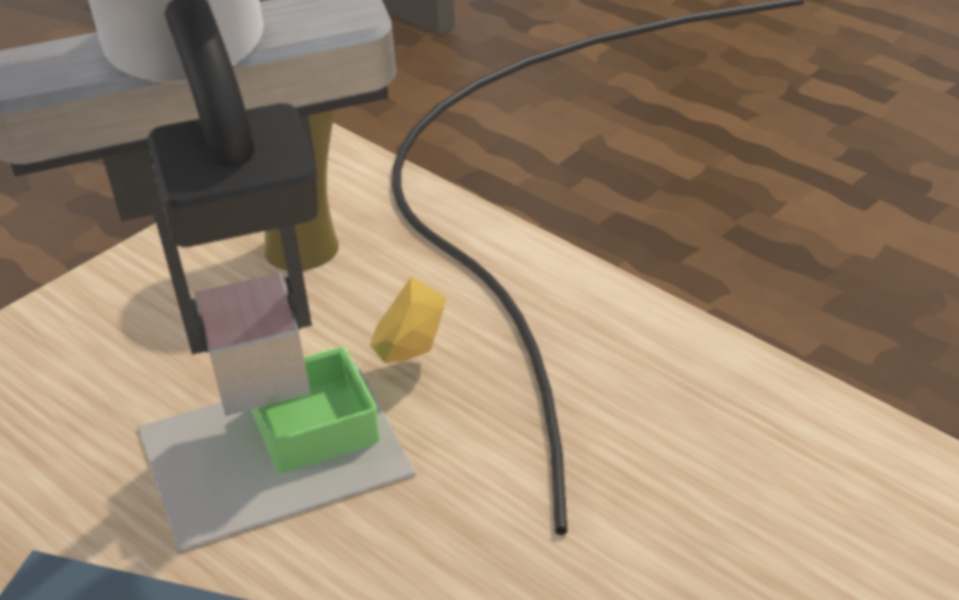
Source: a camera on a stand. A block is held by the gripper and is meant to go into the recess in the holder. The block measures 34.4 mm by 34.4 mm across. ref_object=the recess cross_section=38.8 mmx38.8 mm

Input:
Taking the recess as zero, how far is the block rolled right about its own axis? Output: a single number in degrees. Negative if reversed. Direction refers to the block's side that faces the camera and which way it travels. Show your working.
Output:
Across its bottom, its midline runs from [220, 385] to [300, 365]
Matched to the recess, that would run from [221, 388] to [299, 363]
So it's rolled about 6° left
So: -6
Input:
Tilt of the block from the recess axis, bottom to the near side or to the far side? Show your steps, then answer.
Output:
If it were straight, the block would be seen about 49° from end-on
It's seen about 42° from end-on
Its upper end leans 49 - 42 = 7° to the near side, so its bottom points to the far side
So: Far side
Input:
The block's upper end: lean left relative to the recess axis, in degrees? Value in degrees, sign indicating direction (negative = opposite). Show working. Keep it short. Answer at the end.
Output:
Bottom at [260, 375]
30 mm back along its center line: [249, 326]
If it were straight, that would be at [250, 319]
The difference has a component of 1.9 px left
At about 2.6 px/mm, that's 1.9 / 2.6 = 0.7 mm
Its upper end leans asin(0.7 / 30) = 1° that way, so its bottom points right
So: 1
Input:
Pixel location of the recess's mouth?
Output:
[309, 391]
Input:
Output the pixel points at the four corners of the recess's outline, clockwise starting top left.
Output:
[251, 376], [339, 350], [369, 406], [277, 435]
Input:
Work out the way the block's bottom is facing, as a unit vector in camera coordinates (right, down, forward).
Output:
[-0.01, 0.69, 0.72]
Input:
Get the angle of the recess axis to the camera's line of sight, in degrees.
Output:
48°
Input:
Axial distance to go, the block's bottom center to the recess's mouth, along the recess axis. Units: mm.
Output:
11.6 mm
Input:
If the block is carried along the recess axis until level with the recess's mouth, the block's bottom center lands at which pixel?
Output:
[264, 396]
